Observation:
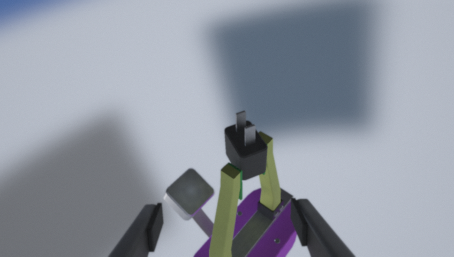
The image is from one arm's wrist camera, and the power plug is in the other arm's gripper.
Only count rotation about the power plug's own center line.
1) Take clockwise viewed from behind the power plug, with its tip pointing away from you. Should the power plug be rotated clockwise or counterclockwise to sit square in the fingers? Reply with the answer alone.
clockwise
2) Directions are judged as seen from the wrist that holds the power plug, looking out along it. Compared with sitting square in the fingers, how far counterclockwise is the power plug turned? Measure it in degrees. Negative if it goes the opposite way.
+26.2
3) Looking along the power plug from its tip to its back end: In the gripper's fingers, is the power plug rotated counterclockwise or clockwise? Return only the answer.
clockwise
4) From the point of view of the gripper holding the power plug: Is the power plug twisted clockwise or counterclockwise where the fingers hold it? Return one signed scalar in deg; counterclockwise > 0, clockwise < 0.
+26.2
